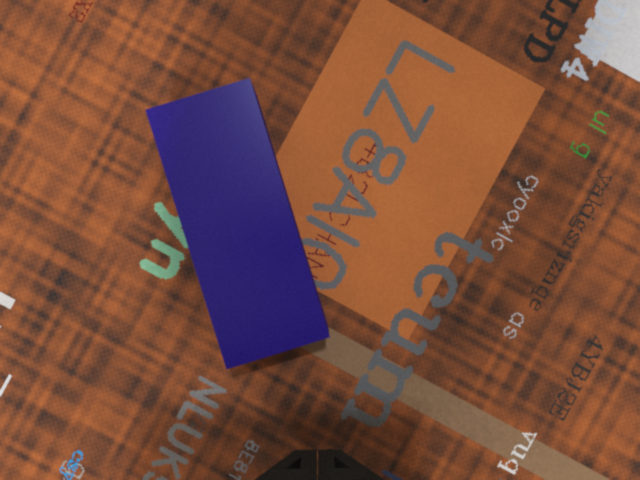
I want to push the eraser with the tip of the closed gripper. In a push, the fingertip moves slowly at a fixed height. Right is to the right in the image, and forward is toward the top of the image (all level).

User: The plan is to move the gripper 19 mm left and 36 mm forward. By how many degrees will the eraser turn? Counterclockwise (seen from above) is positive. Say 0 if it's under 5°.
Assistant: -17
